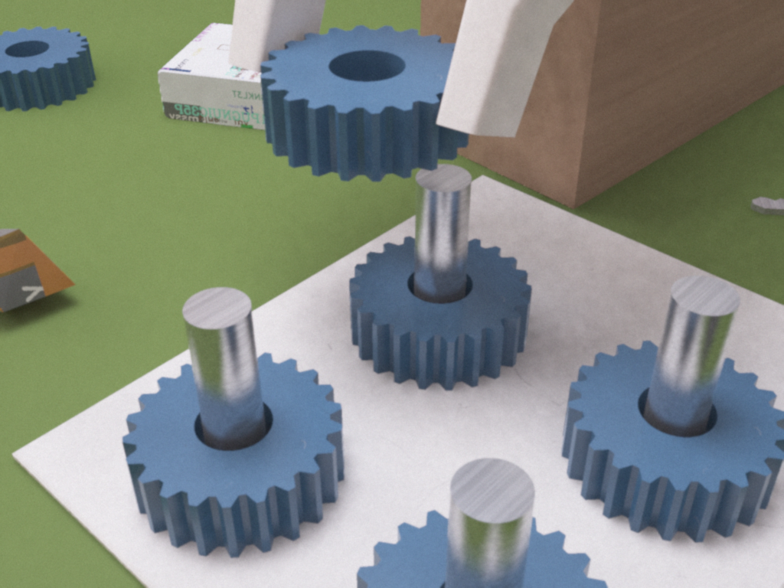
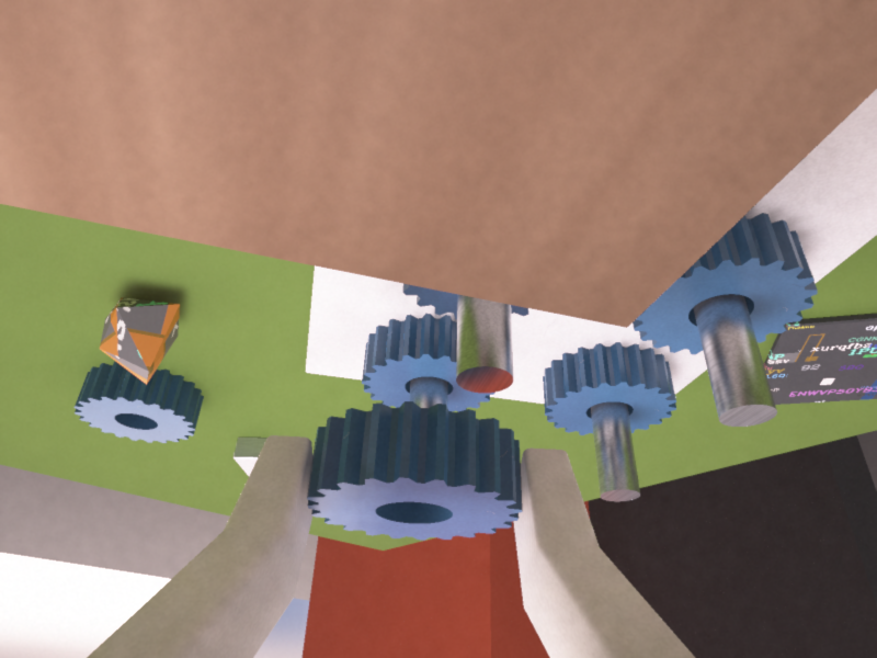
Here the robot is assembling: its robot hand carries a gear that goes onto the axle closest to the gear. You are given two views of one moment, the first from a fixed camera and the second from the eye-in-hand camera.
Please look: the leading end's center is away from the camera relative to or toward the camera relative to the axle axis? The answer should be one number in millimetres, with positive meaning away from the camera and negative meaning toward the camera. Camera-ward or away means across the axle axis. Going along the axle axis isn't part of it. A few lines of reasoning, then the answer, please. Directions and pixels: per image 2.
Image 2: leading end at (417, 445), axle at (484, 380)
Image 1: leading end at (368, 130), axle at (443, 177)
Let g be the gap along the axis, d the offset away from image 2's camera, and s the offset to the right in image 2
s ≈ -14.9 mm
In image 2 it looks 14.8 mm out along the axis: 0.89 g + 0.46 d + 0.03 s = 14.8
In image 1 it looks 10.2 mm out along the axis: 0.87 g - 0.45 d - 0.22 s = 10.2
Solving: g = 12.5 mm, d = 8.9 mm
So: 8.9
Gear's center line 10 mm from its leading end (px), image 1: (367, 88)
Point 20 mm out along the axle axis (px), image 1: (446, 98)
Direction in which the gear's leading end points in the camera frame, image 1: [0.00, 0.80, 0.60]
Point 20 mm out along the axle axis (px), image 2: (485, 465)
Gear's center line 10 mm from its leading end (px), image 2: (415, 488)
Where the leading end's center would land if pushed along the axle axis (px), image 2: (420, 395)
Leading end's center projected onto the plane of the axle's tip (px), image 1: (369, 178)
